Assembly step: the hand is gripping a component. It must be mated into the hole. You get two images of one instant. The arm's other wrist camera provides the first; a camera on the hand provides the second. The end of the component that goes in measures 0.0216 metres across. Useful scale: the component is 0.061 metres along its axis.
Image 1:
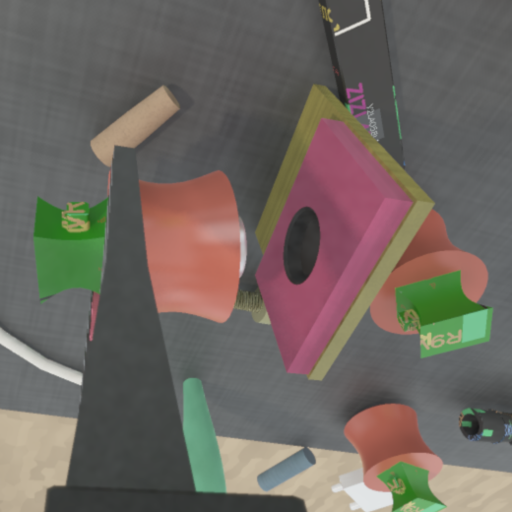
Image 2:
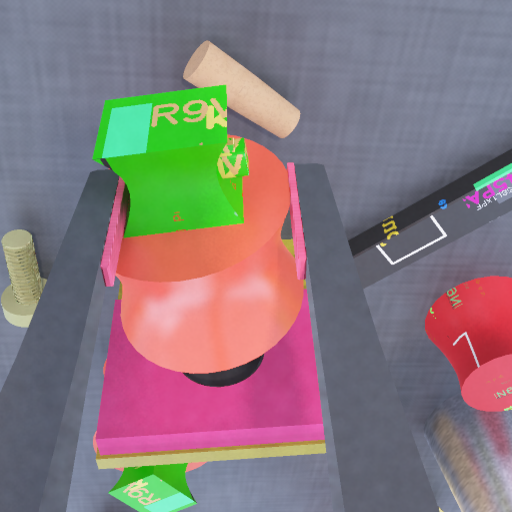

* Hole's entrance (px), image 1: x=300, y=245
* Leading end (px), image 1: x=235, y=246
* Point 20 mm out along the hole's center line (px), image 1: x=243, y=238
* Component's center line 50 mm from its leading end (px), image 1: x=75, y=249
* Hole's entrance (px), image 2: x=219, y=349
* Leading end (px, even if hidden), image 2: x=216, y=307
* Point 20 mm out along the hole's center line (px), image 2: x=216, y=302
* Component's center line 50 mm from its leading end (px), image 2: x=174, y=161
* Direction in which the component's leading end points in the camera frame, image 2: [0.12, 0.70, 0.70]
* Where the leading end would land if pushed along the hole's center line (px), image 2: x=220, y=364
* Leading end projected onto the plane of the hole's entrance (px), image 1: x=305, y=255
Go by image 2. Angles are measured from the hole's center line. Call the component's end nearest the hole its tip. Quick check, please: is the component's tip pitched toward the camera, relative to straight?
No
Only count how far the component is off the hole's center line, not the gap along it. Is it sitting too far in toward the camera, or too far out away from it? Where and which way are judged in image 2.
Too far in toward the camera
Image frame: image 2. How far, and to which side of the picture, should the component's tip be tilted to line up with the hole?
7° to the left
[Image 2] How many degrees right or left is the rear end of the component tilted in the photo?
7° left.
